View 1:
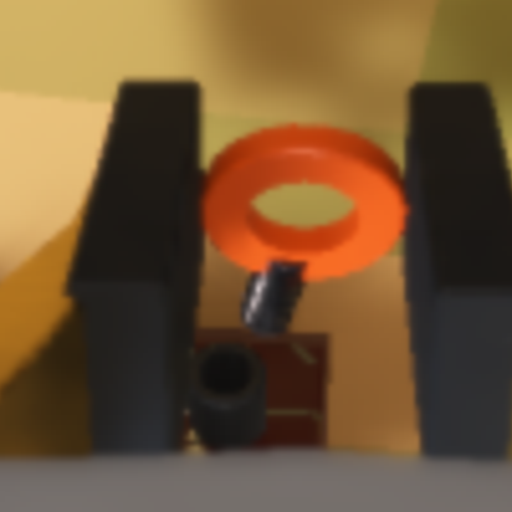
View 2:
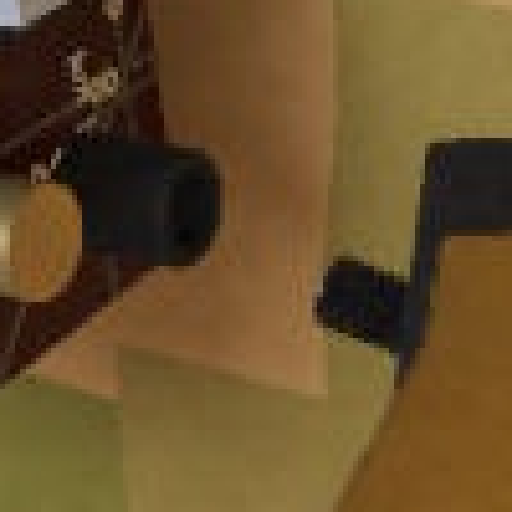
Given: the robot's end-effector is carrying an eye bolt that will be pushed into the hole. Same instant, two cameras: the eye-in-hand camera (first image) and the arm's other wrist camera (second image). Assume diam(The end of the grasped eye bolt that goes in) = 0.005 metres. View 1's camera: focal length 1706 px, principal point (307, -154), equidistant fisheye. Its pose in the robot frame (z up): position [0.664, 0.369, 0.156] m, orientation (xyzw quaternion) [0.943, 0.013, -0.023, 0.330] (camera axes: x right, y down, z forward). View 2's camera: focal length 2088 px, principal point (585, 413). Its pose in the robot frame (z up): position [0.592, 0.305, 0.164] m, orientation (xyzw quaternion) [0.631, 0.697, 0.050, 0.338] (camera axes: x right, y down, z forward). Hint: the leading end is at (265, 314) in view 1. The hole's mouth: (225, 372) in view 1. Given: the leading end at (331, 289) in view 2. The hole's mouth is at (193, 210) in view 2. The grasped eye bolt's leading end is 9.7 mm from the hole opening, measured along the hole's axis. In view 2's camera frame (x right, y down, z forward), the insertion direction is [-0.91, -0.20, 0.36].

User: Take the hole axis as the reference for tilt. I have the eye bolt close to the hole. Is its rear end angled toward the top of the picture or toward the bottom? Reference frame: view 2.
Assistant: Bottom
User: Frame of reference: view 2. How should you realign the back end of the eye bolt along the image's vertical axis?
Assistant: Tilt it up
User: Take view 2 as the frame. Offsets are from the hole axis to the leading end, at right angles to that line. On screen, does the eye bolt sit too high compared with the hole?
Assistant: No
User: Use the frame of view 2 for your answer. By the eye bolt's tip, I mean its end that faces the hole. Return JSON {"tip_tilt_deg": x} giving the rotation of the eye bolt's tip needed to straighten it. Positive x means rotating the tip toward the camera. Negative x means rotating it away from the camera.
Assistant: {"tip_tilt_deg": -7}
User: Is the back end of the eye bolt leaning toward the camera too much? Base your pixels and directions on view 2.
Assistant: No
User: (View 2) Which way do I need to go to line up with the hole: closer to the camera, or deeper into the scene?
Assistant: Closer to the camera.
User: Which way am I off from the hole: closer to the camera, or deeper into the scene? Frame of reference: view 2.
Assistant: Deeper into the scene.
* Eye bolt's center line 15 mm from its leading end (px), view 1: (300, 214)
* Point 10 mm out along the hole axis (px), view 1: (222, 312)
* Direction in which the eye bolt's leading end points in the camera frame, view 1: [-0.22, 0.77, 0.61]
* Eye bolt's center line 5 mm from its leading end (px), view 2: (400, 316)
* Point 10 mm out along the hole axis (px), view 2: (328, 237)
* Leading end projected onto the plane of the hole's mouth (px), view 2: (202, 262)
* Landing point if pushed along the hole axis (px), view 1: (266, 373)
